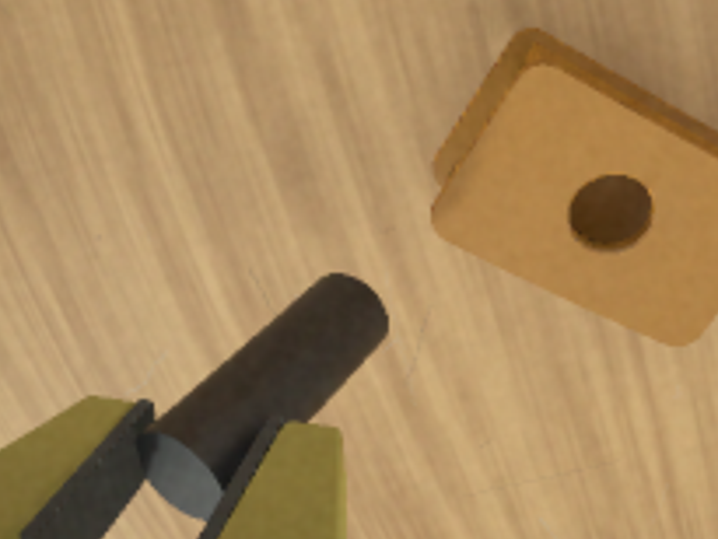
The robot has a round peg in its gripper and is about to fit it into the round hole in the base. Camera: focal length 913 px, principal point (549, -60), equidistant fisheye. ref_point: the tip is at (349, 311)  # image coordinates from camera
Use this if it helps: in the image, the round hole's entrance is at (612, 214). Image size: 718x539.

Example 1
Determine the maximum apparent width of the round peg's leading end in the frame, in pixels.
89 px
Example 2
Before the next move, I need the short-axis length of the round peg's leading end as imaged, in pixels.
62 px
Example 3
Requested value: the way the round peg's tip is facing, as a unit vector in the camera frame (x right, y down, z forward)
[0.31, -0.16, 0.94]
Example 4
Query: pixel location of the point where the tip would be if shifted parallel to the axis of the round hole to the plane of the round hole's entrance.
(356, 272)
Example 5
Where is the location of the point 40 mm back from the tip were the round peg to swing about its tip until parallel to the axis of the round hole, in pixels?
(321, 488)
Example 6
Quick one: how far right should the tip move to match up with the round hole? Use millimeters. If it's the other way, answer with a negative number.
42.9
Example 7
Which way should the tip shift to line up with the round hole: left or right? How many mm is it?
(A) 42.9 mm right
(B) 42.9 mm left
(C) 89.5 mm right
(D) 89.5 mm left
A
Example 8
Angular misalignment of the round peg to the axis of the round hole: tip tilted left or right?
Right
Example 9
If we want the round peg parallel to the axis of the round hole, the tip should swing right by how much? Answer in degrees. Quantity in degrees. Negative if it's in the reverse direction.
-24
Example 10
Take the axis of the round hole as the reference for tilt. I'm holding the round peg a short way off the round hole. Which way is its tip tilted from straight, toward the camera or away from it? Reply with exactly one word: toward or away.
away
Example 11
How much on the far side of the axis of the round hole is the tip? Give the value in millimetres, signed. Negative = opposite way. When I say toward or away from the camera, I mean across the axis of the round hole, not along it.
7.9
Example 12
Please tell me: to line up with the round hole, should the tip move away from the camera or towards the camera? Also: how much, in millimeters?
Towards, 7.9 mm
